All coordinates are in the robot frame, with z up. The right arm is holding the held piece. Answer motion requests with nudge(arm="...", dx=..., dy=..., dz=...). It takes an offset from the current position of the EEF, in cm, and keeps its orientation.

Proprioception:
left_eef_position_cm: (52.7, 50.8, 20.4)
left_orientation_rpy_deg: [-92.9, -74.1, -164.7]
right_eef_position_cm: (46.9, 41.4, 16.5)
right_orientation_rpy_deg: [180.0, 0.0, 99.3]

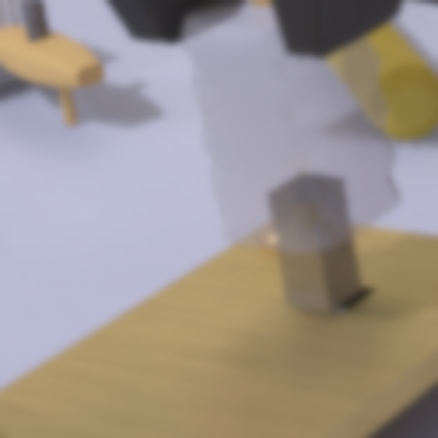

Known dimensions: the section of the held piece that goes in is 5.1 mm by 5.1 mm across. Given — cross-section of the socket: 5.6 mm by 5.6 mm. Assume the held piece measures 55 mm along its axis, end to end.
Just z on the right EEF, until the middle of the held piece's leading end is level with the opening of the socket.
nudge(arm="right", dx=0.0, dy=0.0, dz=-0.1)

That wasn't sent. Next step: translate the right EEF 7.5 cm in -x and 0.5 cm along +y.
nudge(arm="right", dx=-7.5, dy=0.5, dz=0.0)
